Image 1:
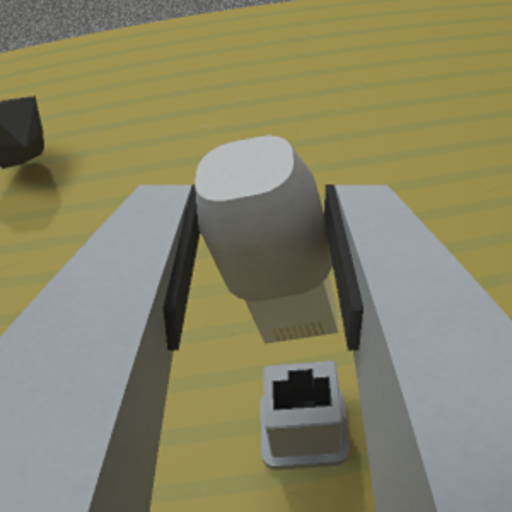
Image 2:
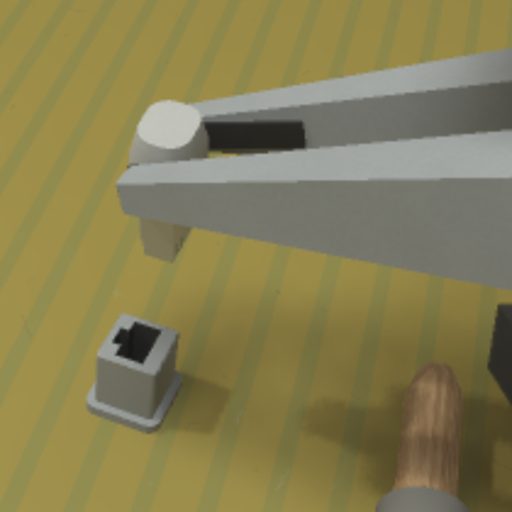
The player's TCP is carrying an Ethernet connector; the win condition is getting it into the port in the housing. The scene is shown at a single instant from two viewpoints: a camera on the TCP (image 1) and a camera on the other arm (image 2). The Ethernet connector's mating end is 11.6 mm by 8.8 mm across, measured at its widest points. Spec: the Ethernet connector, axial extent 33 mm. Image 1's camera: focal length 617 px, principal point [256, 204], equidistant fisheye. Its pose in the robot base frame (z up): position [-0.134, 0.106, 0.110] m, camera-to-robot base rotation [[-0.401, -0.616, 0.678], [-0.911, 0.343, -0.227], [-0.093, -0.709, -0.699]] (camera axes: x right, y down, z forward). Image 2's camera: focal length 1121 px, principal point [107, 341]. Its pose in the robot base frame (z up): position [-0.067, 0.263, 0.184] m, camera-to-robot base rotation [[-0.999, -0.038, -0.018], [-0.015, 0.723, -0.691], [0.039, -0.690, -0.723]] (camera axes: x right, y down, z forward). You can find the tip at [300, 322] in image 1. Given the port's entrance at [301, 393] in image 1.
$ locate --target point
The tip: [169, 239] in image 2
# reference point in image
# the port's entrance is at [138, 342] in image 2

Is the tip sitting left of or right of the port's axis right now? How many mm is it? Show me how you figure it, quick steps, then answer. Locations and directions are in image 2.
Tip at [169, 239], port at [138, 342]
Gap along the axis ≈ 32.7 mm
Pushed straight in, it lands at [157, 346]
Its miss has a component of 19.5 px right
Scale that way ≈ 4.33 px/mm
Offset = 19.5 / 4.33 = 4.5 mm
=> 4.5 mm right
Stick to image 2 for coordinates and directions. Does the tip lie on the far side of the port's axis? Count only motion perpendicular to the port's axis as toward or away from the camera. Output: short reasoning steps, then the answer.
Image 2: tip at [169, 239], port at [138, 342]
Image 1: tip at [300, 322], port at [301, 393]
Let g be the gap along the axis, d the offset away from image 2's camera, and s the offset to the right in image 2
s ≈ 4.5 mm
In image 2 it looks 22.0 mm out along the axis: 0.69 g + 0.72 d - 0.01 s = 22.0
In image 1 it looks 0.7 mm across the axis (right is positive): 0.95 d + 0.31 s = 0.7
Solving: g = 32.7 mm, d = -0.7 mm
=> No
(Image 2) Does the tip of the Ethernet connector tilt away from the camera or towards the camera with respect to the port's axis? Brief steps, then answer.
If it were straight, the Ethernet connector would be seen about 49° from end-on
It's seen about 40° from end-on
Its rear end leans 49 - 40 = 9° towards the camera, so its tip points away from the camera
=> Away
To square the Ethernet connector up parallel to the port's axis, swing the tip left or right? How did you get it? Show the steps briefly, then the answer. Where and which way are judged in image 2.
Tip at [169, 239]
30 mm back along its center line: [169, 135]
If it were straight, that would be at [181, 120]
The difference has a component of 10.9 px left
At about 5.29 px/mm, that's 10.9 / 5.29 = 2.1 mm
Its rear end leans asin(2.1 / 30) = 4° that way, so its tip points right
=> Left
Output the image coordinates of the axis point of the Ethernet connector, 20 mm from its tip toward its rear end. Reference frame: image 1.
[270, 238]
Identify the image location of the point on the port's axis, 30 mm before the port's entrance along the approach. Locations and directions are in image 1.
[295, 309]
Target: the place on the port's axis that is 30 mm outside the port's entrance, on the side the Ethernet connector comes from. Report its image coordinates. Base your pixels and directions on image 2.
[147, 244]
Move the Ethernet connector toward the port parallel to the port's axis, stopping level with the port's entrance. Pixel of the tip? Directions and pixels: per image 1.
[306, 412]
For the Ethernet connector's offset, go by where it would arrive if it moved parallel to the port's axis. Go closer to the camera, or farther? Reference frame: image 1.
Farther.
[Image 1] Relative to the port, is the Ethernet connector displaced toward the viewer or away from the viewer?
Toward the viewer
